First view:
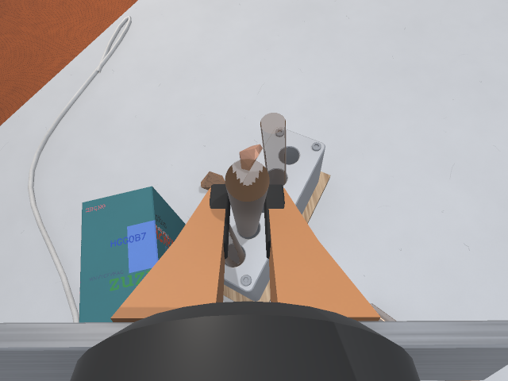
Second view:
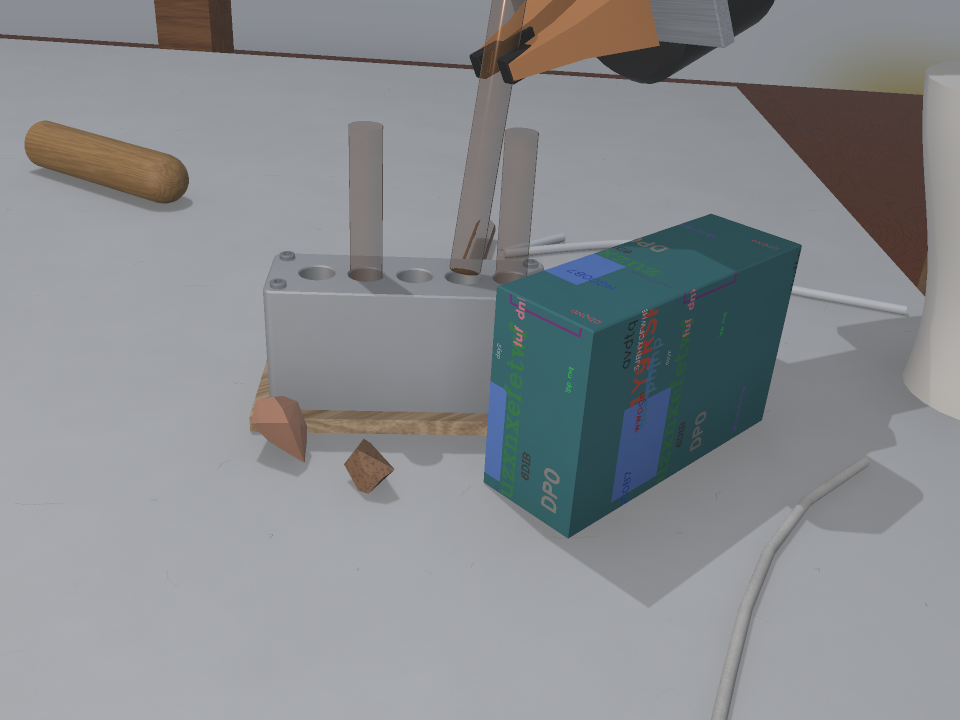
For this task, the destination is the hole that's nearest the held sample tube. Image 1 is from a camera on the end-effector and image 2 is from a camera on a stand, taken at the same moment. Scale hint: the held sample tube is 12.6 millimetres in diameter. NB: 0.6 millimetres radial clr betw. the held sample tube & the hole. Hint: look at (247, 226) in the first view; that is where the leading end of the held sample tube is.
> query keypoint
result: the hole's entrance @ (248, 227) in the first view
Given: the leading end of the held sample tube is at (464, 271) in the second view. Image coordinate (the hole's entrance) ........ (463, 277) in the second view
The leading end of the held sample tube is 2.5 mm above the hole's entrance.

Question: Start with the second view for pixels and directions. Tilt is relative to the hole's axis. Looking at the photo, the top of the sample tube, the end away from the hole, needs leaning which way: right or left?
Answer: left
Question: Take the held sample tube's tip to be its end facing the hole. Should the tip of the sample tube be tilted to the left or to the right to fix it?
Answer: The tip should be tilted to the right.
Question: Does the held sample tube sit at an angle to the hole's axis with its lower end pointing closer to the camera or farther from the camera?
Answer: closer
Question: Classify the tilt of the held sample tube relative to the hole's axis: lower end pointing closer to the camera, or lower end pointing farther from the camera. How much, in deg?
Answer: 12° closer
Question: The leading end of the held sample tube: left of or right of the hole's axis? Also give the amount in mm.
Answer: 0.5 mm right
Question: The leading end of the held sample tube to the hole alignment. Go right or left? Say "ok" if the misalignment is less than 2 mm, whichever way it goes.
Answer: ok
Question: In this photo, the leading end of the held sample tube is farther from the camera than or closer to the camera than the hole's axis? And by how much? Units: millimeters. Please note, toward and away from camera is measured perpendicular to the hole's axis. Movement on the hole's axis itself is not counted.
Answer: 0.5 mm closer
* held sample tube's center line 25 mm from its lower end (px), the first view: (247, 221)
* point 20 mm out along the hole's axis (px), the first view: (244, 216)
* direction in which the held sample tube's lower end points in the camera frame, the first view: [-0.02, 0.24, 0.97]
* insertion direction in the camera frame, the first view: [0.09, 0.42, 0.90]
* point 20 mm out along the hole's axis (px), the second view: (465, 229)
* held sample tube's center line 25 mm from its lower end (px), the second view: (475, 209)
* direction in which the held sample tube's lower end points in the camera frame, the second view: [-0.17, 0.94, 0.29]
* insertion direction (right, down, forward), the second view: [-0.06, 0.88, 0.48]
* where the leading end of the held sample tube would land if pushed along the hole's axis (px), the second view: (464, 277)
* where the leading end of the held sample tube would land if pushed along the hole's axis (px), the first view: (247, 228)
